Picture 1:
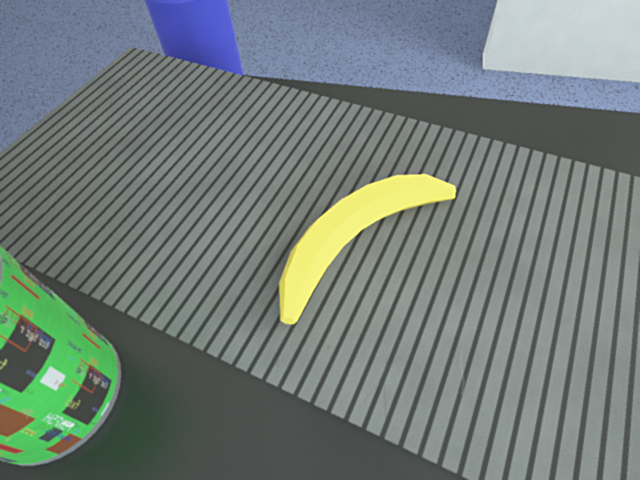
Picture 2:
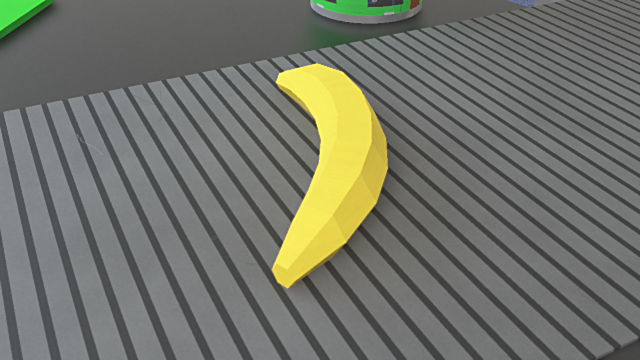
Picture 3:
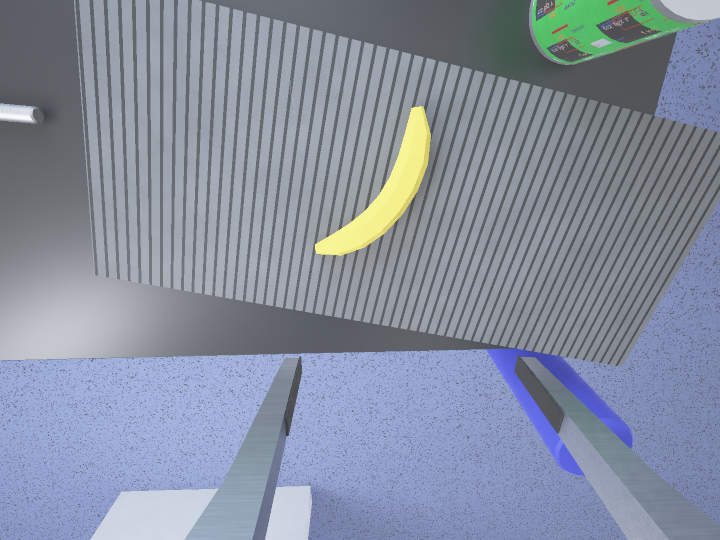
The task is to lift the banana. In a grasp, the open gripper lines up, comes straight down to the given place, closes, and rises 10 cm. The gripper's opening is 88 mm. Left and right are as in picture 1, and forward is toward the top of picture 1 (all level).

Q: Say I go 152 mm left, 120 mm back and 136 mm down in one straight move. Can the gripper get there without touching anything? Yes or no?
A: No
